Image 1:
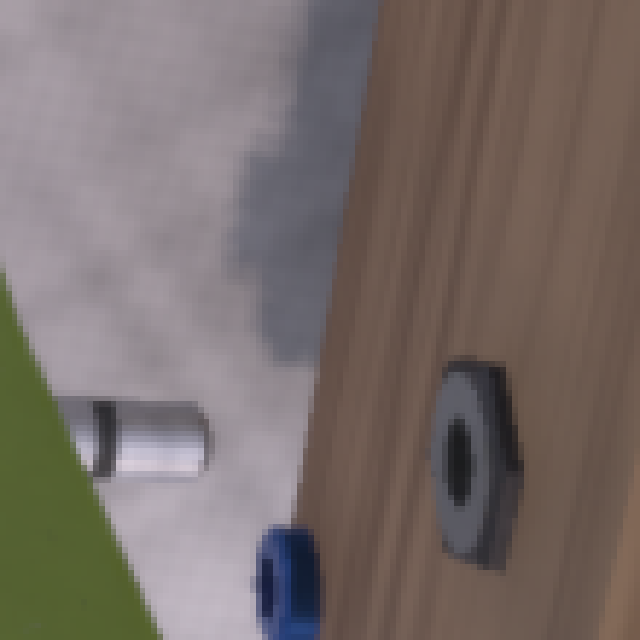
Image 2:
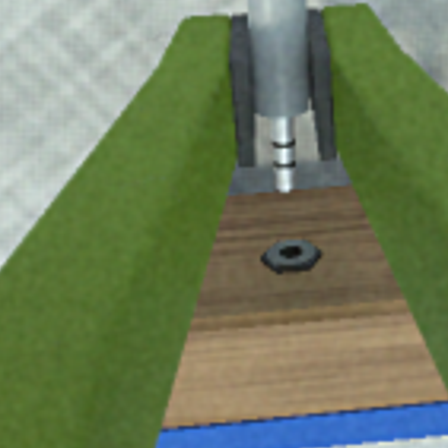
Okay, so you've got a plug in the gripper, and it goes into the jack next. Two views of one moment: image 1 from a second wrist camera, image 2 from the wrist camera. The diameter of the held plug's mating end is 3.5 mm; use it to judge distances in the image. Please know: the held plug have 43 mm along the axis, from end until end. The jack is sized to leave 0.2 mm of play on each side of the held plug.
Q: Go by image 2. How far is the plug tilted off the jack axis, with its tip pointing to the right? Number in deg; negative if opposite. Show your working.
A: Tip at (286, 188)
30 mm back along its center line: (277, 8)
If it were straight, that would be at (271, 7)
The difference has a component of 5.4 px to the right
At about 6.7 px/mm, that's 5.4 / 6.7 = 0.8 mm
Its rear end leans asin(0.8 / 30) = 2° that way, so its tip points to the left
Final answer: -2
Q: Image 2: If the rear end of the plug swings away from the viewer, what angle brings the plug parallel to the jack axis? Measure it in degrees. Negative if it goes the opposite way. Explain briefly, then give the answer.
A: Tip at (286, 188)
30 mm back along its center line: (277, 8)
If it were straight, that would be at (271, 7)
The difference has a component of 1.2 px toward the viewer
At about 1.83 px/mm, that's 1.2 / 1.83 = 0.7 mm
Its rear end leans asin(0.7 / 30) = 1° that way, so its tip points away from the viewer
Final answer: 1
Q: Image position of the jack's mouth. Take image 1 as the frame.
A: (459, 462)
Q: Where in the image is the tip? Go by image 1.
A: (204, 443)
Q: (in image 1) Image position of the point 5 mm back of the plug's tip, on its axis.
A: (90, 438)
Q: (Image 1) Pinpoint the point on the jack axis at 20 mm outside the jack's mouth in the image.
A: (0, 445)
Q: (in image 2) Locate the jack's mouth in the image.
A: (291, 252)
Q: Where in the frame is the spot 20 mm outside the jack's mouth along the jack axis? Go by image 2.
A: (282, 138)
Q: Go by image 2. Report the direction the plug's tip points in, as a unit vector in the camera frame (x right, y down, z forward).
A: [0.03, 0.95, 0.30]
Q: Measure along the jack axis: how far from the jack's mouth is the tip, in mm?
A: 11.0 mm
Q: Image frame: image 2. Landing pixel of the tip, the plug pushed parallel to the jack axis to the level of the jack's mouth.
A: (290, 249)
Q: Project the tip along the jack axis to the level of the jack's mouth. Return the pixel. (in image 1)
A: (455, 453)
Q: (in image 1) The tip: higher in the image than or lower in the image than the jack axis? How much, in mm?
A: 0.4 mm higher
